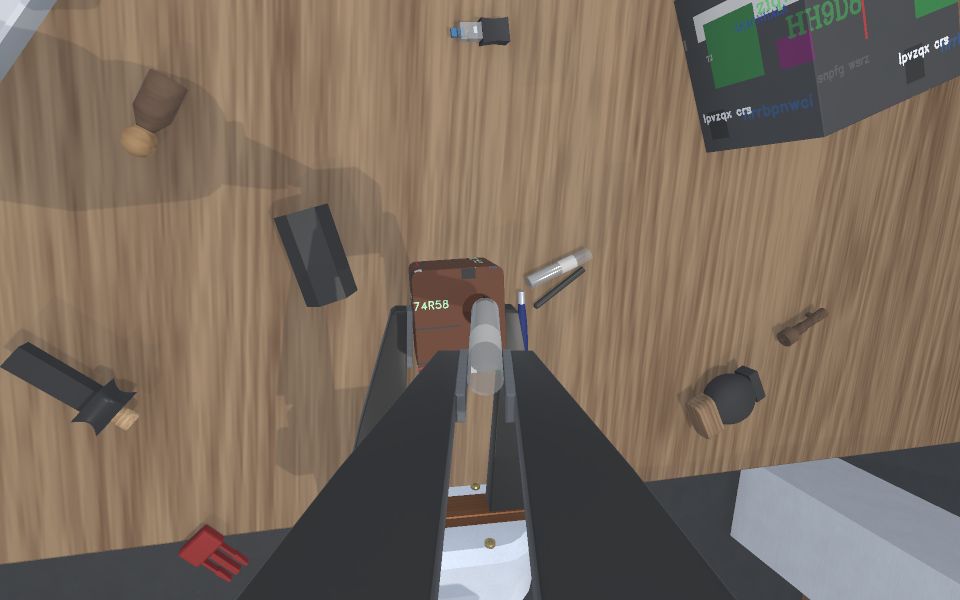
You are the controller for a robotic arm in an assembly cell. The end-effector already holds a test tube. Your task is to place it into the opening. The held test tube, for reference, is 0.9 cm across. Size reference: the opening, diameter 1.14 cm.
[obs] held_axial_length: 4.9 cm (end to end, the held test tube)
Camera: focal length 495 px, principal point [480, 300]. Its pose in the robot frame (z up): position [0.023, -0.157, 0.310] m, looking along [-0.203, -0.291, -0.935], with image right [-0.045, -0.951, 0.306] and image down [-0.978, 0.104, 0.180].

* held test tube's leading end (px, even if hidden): [485, 309]
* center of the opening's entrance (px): [478, 309]
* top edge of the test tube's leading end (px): [485, 298]
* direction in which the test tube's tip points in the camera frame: [0.01, -0.33, 0.94]
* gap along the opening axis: 1.11 cm
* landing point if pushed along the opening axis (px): [479, 302]
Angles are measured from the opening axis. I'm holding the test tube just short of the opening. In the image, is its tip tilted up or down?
Up
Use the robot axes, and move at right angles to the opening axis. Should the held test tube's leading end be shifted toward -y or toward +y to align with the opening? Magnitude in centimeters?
0.03 cm +y
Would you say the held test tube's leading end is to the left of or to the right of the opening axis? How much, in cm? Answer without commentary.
0.02 cm right
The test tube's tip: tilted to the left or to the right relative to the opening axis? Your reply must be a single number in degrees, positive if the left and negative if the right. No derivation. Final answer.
-11
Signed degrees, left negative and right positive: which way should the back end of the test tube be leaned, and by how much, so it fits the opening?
+11°
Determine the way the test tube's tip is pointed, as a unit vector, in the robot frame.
[0.13, -0.32, -0.94]
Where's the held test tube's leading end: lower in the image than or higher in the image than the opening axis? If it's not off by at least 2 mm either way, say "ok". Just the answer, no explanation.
higher
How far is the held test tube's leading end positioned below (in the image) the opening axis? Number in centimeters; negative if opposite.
-0.25
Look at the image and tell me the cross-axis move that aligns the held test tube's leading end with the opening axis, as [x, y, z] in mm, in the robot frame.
[-2.5, 0.3, 0.0]
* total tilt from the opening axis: 13 deg
